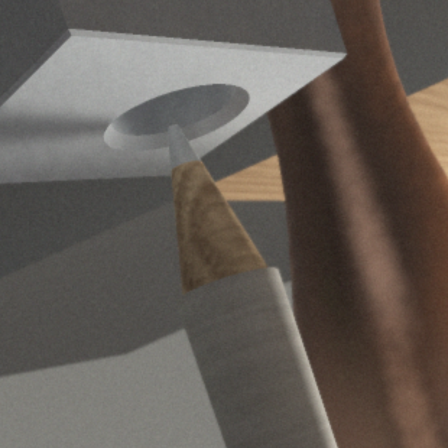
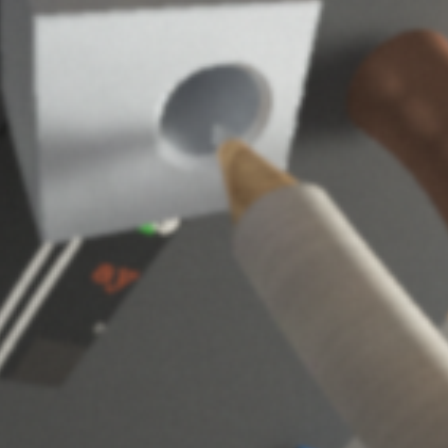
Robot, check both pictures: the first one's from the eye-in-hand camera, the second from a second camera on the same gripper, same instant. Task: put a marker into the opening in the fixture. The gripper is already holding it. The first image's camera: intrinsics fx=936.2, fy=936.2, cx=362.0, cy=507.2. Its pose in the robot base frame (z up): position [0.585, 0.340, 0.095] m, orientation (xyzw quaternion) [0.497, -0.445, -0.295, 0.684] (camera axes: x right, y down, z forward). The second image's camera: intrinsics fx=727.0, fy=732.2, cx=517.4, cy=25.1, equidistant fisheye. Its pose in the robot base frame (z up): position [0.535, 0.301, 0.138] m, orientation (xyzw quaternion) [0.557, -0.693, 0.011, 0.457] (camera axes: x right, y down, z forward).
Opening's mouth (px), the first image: (177, 119)
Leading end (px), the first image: (172, 126)

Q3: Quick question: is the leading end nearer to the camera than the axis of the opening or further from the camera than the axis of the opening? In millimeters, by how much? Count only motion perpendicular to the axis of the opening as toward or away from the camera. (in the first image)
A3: 2 mm further
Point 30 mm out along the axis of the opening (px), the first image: (244, 315)
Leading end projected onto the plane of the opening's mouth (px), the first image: (172, 125)
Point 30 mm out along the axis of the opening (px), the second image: (296, 241)
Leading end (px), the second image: (217, 128)
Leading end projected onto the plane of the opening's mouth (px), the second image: (216, 127)
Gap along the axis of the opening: 0 mm
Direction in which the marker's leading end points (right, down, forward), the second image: [-0.65, -0.49, 0.58]
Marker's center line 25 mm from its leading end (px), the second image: (282, 228)
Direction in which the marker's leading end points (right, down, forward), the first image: [-0.31, -0.94, -0.11]
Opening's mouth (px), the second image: (214, 117)
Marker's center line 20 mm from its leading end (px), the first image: (217, 256)
